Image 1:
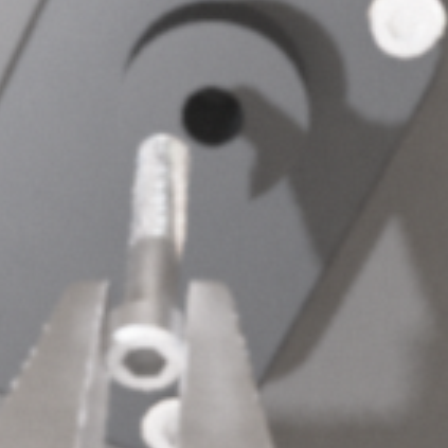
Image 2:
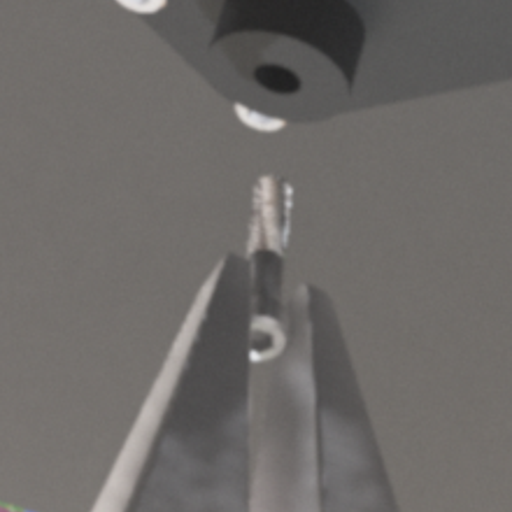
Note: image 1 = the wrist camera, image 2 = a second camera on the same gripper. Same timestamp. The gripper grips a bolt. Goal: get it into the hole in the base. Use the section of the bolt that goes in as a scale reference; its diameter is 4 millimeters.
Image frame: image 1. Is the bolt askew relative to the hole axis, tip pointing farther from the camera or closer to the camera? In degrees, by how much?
21° closer
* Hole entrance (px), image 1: x=212, y=116
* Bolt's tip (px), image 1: x=164, y=154
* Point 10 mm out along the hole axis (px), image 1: x=207, y=152
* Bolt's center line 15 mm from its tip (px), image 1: x=151, y=283
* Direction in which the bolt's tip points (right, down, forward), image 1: [0.00, -0.70, 0.71]
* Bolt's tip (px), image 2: x=272, y=188
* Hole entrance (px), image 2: x=277, y=79
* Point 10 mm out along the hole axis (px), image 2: x=255, y=152
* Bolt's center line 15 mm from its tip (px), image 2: x=263, y=283
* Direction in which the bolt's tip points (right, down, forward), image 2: [0.00, -0.70, 0.71]
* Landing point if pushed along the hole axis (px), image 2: x=300, y=94
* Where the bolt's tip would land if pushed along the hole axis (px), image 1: x=173, y=108

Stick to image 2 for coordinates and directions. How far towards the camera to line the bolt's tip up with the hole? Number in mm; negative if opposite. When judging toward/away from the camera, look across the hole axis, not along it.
1.6

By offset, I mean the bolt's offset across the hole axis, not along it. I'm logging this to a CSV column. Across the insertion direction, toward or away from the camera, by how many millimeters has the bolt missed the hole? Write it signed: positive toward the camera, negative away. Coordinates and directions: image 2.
-1.6
